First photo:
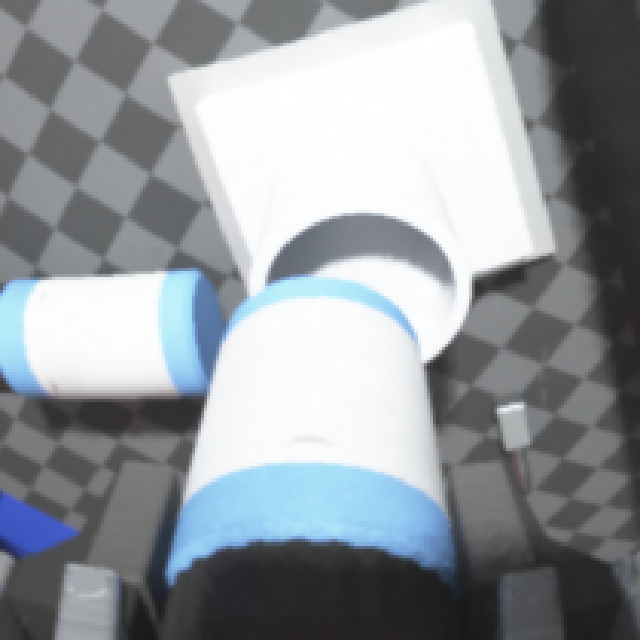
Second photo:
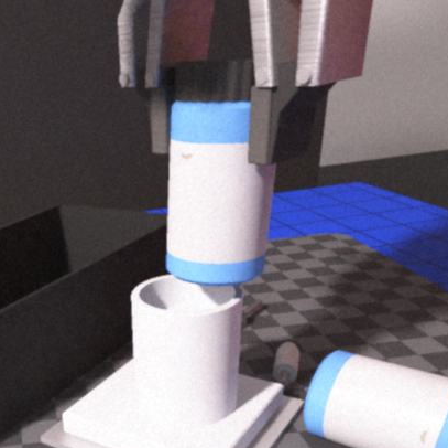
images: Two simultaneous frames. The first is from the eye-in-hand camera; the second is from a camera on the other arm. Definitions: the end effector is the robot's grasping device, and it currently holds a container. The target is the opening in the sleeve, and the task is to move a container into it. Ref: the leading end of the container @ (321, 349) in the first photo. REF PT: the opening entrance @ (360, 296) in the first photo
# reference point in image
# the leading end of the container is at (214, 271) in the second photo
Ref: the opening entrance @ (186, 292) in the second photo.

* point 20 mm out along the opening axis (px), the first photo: (364, 348)
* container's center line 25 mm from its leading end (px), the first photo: (318, 429)
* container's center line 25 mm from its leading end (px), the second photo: (218, 210)
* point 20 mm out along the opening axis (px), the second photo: (186, 246)
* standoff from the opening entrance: 9.0 mm
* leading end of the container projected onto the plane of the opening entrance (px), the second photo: (213, 291)
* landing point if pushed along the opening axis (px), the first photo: (322, 326)
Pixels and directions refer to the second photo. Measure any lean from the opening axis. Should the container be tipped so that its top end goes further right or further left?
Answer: left
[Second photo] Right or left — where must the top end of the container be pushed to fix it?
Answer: It must be pushed to the left.
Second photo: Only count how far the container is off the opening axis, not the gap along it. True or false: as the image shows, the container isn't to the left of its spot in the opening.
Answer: True
